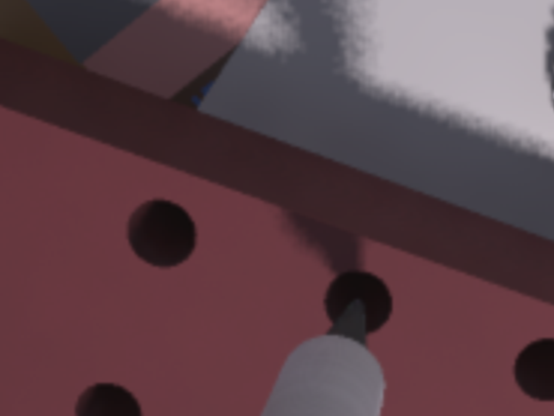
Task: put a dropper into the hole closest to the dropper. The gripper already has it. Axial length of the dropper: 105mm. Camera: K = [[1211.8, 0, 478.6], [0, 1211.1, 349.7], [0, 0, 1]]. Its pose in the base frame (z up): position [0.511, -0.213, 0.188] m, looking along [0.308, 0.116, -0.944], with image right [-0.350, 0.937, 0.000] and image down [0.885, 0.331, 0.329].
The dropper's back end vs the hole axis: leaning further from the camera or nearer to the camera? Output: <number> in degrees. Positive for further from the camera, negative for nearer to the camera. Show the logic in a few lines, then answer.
Leading end at x=357, y=305
50 mm back along its center line: x=324, y=408
If it were straight, that would be at x=324, y=408
The difference has a component of 0.0 px further from the camera
At about 6.46 px/mm, that's 0.0 / 6.46 = 0.0 mm
Its back end leans asin(0.0 / 50) = 0° that way
Answer: 0

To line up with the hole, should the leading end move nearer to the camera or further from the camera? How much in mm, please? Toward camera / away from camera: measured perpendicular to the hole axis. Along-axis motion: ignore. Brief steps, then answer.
Leading end at x=357, y=305, hole at x=358, y=303
Gap along the axis ≈ 1.6 mm
Pushed straight in, it lands at x=358, y=303
Its miss has a component of 0.0 px further from the camera
Scale that way ≈ 5.19 px/mm
Offset = 0.0 / 5.19 = 0.0 mm
Answer: 0.0 mm

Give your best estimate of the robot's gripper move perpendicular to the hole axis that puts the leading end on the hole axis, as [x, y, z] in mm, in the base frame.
[0.0, 0.0, 0.0]

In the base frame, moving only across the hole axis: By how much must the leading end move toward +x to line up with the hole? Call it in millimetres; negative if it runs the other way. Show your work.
Move to the right ≈ 0.0 mm, along [-0.03, 1.00, 0.00]
Move further from the camera ≈ 0.0 mm, along [1.00, 0.03, 0.00]
x: 0.0 × -0.03 + 0.0 × 1.0 = 0.0 mm
Answer: 0.0

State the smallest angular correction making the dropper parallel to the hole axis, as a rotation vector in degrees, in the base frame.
[0, 0, 0]

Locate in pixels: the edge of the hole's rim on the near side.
x=368, y=271

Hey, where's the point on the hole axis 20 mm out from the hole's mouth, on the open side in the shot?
x=347, y=338
